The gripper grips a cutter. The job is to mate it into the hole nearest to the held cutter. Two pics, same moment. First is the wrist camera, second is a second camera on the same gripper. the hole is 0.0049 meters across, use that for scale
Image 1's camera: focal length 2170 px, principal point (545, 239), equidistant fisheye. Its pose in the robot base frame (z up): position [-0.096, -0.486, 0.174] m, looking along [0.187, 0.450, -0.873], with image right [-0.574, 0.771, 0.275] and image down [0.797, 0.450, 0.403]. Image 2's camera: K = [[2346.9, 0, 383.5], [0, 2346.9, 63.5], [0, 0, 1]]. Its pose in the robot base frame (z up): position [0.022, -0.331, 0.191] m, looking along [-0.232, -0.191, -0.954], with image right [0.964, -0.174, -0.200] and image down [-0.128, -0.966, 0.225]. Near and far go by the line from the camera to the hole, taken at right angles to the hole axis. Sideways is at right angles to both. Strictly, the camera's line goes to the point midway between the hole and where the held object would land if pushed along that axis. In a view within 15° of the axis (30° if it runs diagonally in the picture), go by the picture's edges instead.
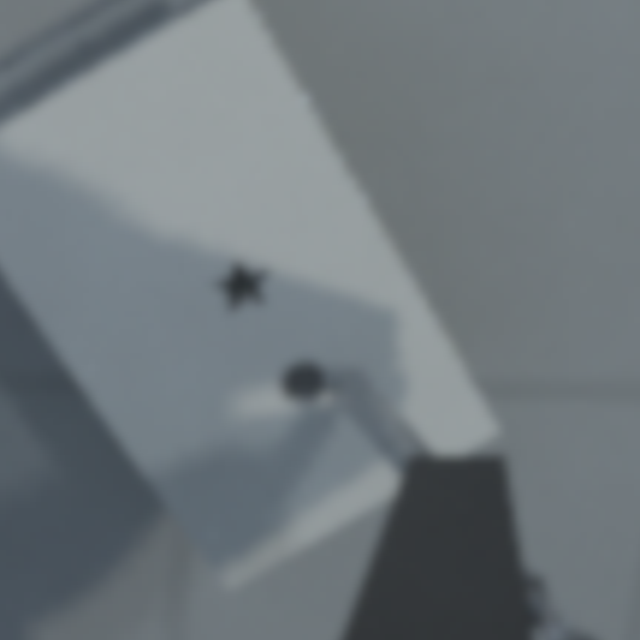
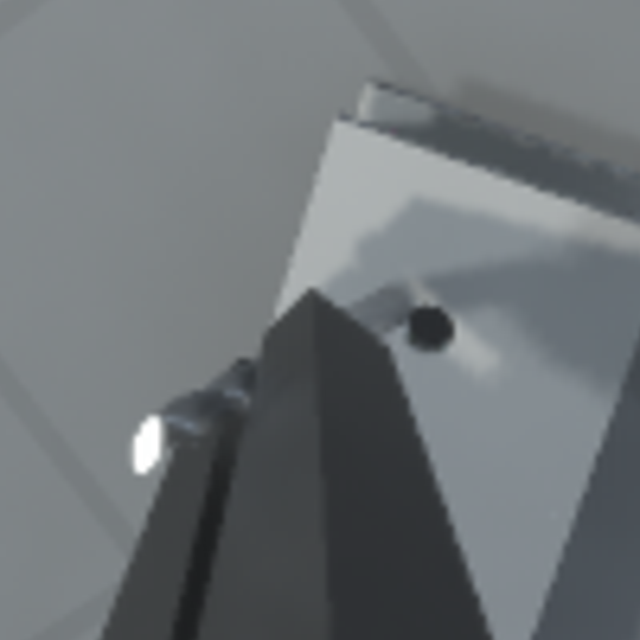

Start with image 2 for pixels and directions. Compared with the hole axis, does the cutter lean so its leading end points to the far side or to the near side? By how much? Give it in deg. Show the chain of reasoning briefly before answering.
Leading end at (392, 306)
50 mm back along its center line: (182, 425)
If it were straight, that would be at (261, 521)
The difference has a component of 36.5 px to the near side
At about 11.96 px/mm, that's 36.5 / 11.96 = 3.1 mm
Its rear end leans asin(3.1 / 50) = 4° that way, so its leading end points to the far side
Final answer: Far side, 4°
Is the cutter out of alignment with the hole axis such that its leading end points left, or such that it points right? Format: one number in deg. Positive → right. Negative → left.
10
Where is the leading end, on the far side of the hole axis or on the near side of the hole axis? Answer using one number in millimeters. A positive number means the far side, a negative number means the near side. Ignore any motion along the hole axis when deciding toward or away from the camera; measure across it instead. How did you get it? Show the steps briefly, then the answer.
Image 2: leading end at (392, 306), hole at (428, 330)
Image 1: leading end at (347, 382), hole at (304, 383)
Let g be the gap along the axis, d the offset away from image 2's camera, and s the offset to the right in image 2
s ≈ -4.1 mm
In image 2 it looks -0.3 mm out along the axis: 0.38 g + 0.93 d + 0.02 s = -0.3
In image 1 it looks 1.5 mm out along the axis: 0.49 g - 0.87 d - 0.01 s = 1.5
Solving: g = 1.5 mm, d = -0.8 mm
Final answer: -0.8
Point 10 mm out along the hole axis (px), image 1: (322, 430)
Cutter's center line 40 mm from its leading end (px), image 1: (519, 585)
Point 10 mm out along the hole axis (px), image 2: (408, 366)
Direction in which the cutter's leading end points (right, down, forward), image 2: [0.32, -0.08, 0.94]
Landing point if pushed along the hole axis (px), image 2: (395, 301)
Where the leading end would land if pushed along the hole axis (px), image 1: (344, 376)
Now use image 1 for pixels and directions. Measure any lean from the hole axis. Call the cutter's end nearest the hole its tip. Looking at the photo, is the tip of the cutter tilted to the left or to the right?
To the left.
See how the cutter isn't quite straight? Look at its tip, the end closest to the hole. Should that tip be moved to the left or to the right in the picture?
Right
